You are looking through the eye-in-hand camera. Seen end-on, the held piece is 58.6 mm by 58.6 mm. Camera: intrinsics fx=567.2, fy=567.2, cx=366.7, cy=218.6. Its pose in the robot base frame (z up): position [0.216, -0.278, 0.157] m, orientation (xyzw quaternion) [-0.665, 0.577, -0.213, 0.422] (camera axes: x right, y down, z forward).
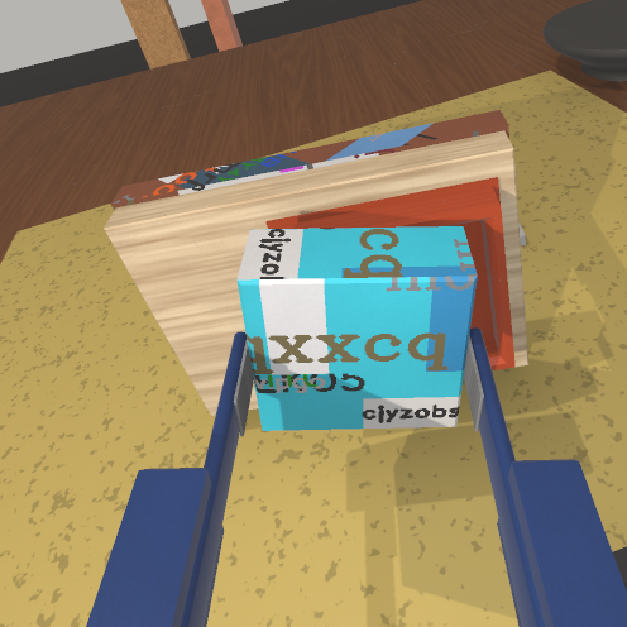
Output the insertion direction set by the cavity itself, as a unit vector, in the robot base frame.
[0.96, 0.28, 0.00]
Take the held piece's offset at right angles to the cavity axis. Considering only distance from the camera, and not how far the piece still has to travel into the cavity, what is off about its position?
It is too close to the camera
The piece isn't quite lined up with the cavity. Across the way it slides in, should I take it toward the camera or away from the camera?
away
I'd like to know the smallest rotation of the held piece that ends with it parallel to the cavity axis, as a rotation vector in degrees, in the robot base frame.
[0, 0, 0]
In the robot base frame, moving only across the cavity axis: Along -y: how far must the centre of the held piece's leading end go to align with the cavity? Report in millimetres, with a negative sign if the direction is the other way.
11.8
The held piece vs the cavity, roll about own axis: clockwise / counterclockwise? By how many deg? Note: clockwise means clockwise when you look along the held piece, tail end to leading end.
Clockwise, 12°
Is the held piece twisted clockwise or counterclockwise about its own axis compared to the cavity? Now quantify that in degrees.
Clockwise, 12°
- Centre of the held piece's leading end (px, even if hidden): (358, 304)
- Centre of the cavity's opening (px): (403, 313)
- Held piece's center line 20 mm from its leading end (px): (358, 354)
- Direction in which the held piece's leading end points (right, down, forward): [-0.02, -0.56, 0.83]
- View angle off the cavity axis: 44°
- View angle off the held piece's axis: 43°
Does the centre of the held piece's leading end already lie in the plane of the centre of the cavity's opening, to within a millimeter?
No
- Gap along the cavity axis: 6.1 mm
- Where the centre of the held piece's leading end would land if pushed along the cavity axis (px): (357, 291)
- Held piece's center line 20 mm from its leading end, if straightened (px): (359, 354)
